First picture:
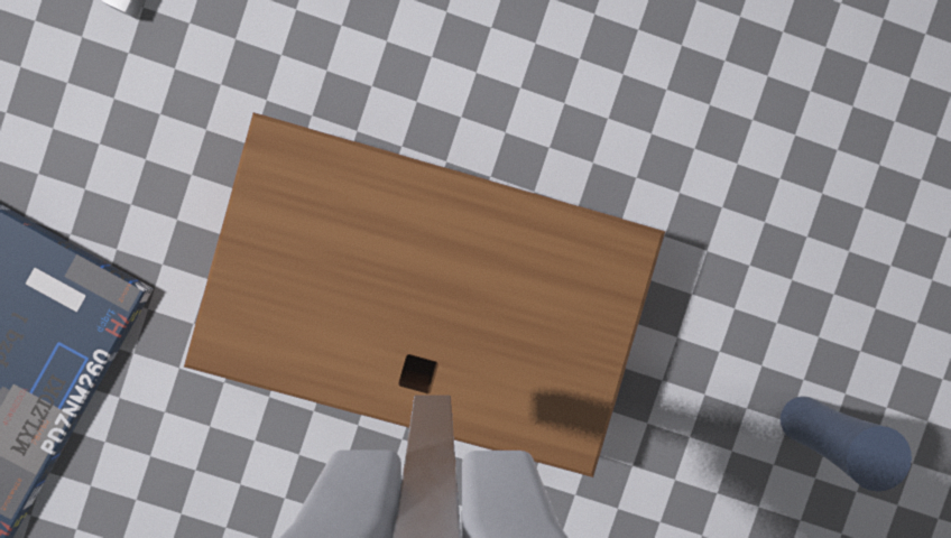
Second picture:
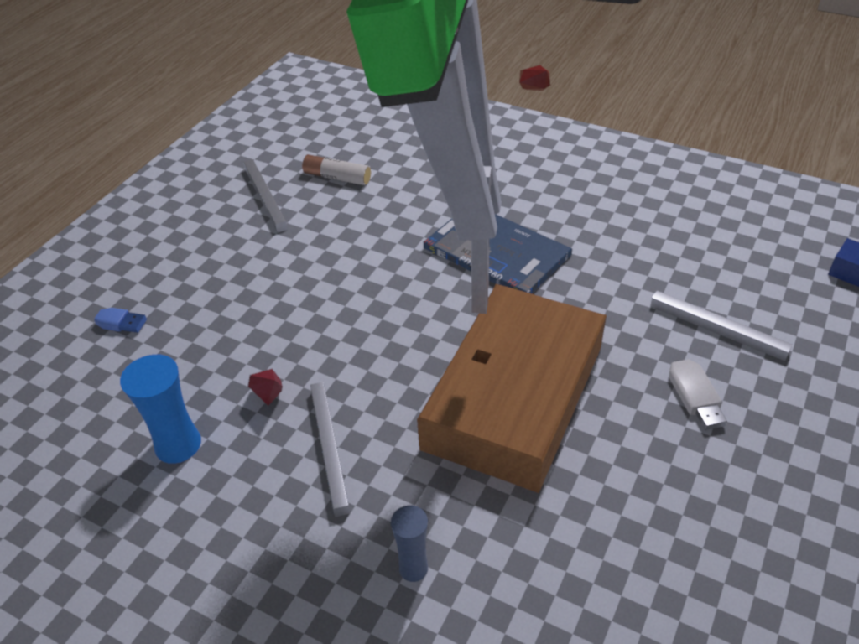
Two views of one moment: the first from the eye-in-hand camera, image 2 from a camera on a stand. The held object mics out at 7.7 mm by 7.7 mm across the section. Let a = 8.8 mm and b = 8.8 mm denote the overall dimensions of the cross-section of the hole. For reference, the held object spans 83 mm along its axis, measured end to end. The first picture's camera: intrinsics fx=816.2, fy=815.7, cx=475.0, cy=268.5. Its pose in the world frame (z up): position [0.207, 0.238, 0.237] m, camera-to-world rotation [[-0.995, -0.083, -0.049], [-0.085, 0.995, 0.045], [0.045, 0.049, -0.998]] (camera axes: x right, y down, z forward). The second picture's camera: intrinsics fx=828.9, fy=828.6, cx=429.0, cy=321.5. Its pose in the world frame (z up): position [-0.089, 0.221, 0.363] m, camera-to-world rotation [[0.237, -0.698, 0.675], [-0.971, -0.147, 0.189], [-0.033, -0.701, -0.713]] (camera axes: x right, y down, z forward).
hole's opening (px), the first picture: (418, 374)
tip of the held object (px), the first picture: (432, 413)
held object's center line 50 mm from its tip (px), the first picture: (429, 490)
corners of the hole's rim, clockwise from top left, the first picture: (406, 353), (439, 362), (430, 394), (397, 385)
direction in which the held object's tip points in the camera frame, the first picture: [-0.04, -0.05, 1.00]
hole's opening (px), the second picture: (481, 356)
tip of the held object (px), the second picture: (479, 307)
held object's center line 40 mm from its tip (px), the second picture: (480, 247)
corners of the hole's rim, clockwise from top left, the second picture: (477, 348), (492, 353), (486, 364), (470, 359)
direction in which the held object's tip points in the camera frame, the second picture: [0.03, 0.70, 0.71]
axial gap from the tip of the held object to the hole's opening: 0.0409 m
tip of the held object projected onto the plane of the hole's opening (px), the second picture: (478, 361)
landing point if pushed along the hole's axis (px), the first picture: (433, 377)

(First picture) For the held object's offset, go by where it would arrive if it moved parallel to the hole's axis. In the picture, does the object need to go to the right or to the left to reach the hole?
It needs to go to the left.

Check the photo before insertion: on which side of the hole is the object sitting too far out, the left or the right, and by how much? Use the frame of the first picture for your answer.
The right, 3.9 mm

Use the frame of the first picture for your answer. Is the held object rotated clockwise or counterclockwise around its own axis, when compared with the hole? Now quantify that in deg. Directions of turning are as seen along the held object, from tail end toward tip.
counterclockwise, 15°

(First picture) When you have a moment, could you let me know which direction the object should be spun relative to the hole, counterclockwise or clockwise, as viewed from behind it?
Clockwise

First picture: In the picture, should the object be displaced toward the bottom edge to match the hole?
No

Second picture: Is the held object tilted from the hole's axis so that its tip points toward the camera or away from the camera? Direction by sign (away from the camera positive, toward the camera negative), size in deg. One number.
0

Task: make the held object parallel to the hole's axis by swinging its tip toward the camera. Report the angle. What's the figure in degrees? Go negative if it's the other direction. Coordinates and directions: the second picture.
0
